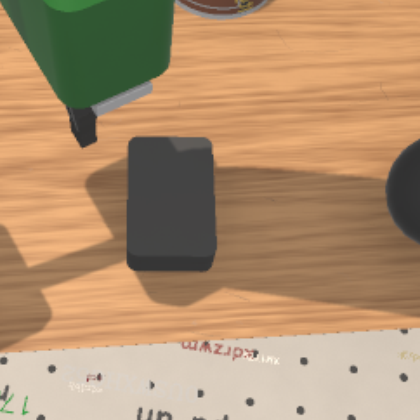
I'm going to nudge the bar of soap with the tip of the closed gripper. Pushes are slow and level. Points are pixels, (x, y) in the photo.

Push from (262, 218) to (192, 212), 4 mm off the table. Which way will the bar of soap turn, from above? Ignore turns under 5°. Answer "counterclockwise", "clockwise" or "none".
none
